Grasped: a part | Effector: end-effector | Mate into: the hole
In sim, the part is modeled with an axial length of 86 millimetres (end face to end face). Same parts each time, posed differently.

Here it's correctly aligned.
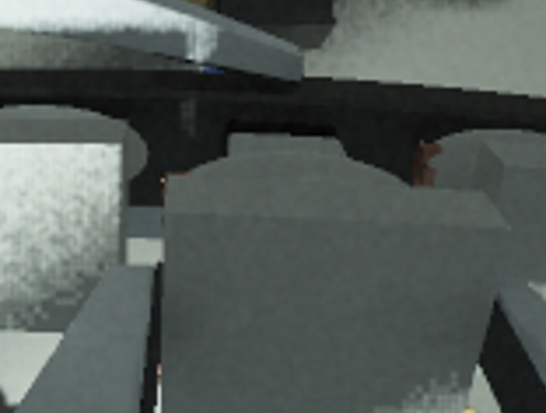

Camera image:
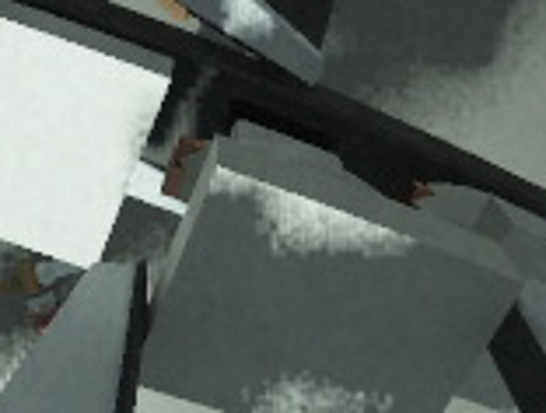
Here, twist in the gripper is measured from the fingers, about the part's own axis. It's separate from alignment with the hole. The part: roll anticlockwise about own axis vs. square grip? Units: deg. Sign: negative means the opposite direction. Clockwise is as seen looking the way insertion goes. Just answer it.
-19
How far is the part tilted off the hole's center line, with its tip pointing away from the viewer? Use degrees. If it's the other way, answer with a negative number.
0
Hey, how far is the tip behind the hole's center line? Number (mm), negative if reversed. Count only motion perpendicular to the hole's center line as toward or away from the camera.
2.0
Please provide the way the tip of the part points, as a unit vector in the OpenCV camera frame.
[0.02, -0.49, 0.87]
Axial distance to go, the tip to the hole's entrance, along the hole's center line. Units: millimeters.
Unclear at this size: about 0 to 14 mm. A closer look would help.

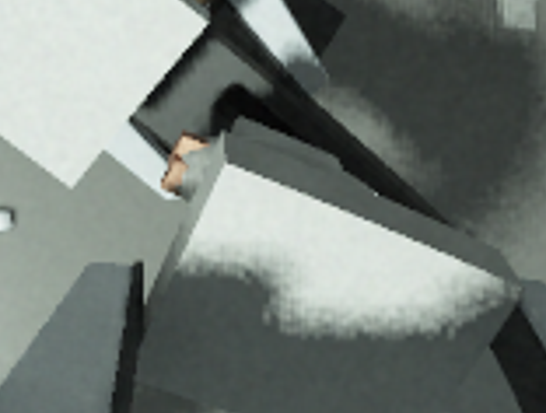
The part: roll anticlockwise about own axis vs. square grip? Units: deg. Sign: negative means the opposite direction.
-21
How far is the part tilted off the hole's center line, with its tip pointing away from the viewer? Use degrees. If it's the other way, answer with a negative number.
-3
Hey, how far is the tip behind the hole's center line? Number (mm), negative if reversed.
2.7
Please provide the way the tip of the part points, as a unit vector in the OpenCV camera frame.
[0.02, -0.49, 0.87]
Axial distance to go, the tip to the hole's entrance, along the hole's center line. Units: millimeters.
Unclear at this size: about 0 to 19 mm. A closer look would help.

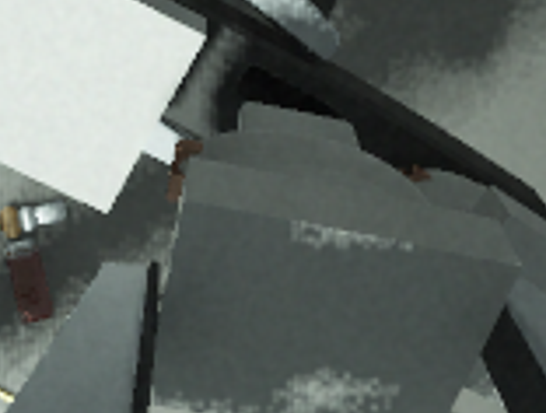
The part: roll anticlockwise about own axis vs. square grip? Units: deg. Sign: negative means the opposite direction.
-8
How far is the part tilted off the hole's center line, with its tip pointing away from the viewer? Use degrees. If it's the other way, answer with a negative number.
-2
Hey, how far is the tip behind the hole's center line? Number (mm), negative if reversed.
0.0
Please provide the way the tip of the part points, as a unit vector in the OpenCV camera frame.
[0.05, -0.57, 0.82]
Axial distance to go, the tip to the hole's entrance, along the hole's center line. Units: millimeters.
Unclear at this size: about 1 to 24 mm. A closer look would help.

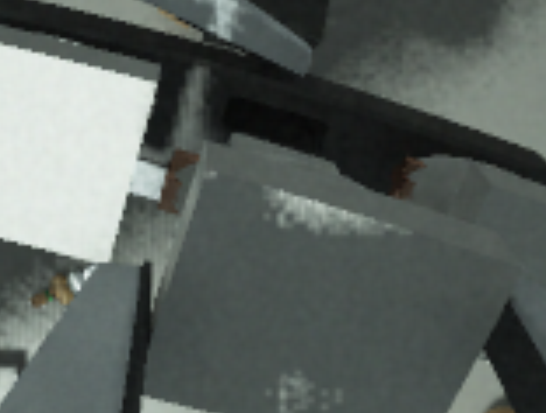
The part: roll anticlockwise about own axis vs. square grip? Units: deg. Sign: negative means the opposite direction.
-15
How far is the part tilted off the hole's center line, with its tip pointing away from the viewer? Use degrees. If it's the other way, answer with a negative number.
2
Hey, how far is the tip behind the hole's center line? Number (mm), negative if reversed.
2.9
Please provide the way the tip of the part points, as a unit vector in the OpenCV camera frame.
[0.01, -0.46, 0.89]
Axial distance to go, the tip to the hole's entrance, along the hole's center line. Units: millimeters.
Unclear at this size: about 5 to 28 mm. A closer look would help.

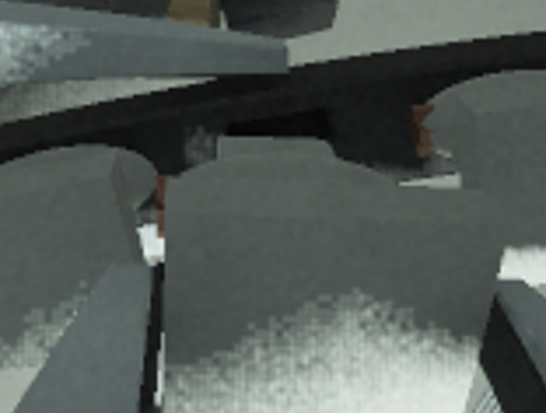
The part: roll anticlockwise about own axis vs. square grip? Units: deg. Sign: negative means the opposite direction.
0
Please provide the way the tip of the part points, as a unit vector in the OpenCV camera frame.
[-0.02, -0.49, 0.87]
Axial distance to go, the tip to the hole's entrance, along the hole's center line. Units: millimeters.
Unclear at this size: about 0 to 23 mm. A closer look would help.

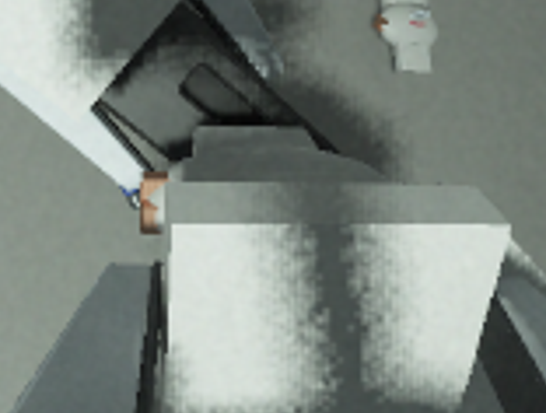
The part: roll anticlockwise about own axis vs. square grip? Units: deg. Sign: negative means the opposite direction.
-1
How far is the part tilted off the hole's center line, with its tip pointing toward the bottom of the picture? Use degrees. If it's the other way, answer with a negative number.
-11
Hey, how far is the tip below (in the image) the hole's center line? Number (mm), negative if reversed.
5.3
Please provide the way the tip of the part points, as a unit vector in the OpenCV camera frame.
[-0.10, -0.52, 0.85]
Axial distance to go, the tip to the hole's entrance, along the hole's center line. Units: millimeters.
Unclear from nearly end-on: about 3 to 26 mm. A side view would settle it.

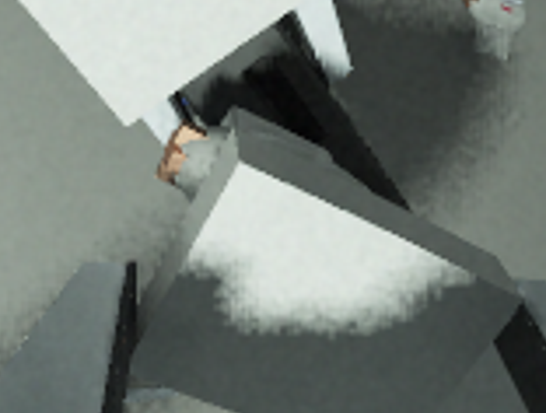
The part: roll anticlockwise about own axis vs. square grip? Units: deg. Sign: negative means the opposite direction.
-24
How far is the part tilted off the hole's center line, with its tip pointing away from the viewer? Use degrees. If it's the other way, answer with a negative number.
-2
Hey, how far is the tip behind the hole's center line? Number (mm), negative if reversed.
1.6
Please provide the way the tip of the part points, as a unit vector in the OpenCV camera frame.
[-0.01, -0.52, 0.85]
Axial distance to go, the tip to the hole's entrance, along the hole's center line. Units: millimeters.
Unclear at this size: about 3 to 26 mm. A closer look would help.
